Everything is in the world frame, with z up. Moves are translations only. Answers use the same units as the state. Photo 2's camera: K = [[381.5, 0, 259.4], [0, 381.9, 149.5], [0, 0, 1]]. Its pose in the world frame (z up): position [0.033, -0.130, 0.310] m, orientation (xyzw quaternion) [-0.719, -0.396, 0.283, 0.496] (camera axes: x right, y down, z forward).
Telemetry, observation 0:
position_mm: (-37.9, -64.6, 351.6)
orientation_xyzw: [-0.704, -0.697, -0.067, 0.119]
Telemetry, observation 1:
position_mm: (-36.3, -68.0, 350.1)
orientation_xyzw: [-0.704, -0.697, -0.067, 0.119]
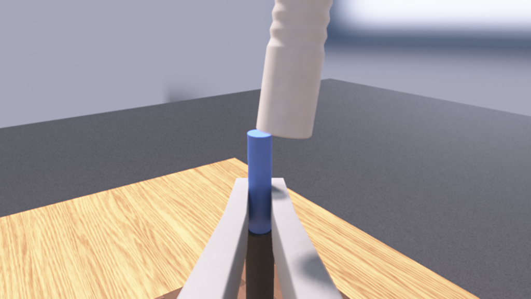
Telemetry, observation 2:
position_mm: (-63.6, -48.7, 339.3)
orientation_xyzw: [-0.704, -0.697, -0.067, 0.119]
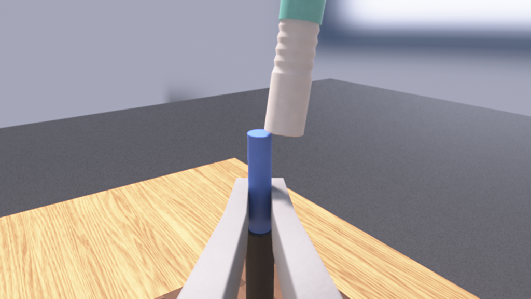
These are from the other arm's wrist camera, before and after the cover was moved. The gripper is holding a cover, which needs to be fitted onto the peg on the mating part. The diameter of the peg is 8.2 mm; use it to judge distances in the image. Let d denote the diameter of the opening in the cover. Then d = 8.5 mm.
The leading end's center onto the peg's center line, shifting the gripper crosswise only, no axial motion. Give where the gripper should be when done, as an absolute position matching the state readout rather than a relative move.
(-70.4, -53.4, 339.4)
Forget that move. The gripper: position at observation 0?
(-37.9, -64.6, 351.6)
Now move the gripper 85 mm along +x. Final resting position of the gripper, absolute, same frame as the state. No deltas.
(21.4, -48.7, 339.3)
